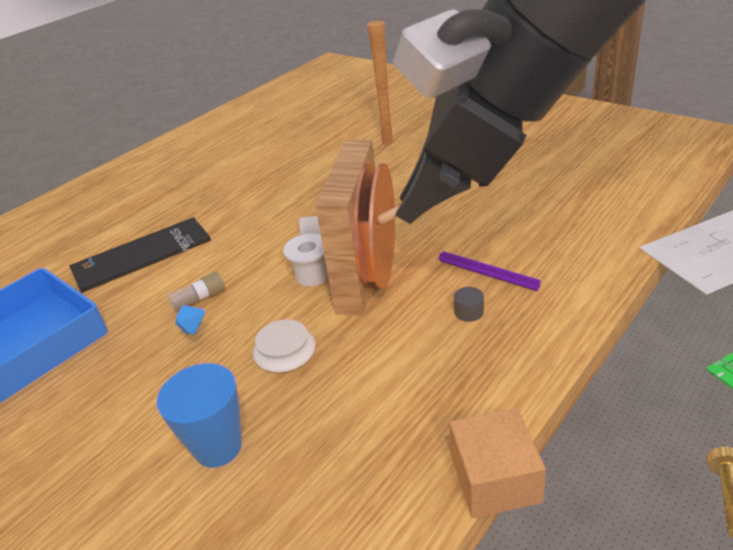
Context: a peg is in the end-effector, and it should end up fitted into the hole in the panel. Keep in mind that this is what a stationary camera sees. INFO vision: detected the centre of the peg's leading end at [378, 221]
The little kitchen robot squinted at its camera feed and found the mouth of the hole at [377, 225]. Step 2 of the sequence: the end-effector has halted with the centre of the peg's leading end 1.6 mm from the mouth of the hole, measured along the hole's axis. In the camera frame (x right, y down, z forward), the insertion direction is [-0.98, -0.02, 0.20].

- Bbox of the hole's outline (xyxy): [376, 220, 378, 230]
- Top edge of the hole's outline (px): [377, 220]
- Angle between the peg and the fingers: 32°
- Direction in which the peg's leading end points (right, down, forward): [-0.87, 0.40, 0.30]
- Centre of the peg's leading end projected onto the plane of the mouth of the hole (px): [376, 220]
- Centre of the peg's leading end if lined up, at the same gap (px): [379, 225]
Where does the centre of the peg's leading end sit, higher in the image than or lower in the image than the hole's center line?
Higher
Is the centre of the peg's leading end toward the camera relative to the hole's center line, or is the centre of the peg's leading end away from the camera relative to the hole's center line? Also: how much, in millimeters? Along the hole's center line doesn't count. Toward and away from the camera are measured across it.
Unclear from this view: probably between 10.0 mm toward and 6.0 mm away. I'd look again from closer, or from another side.
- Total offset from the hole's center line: 5.6 mm
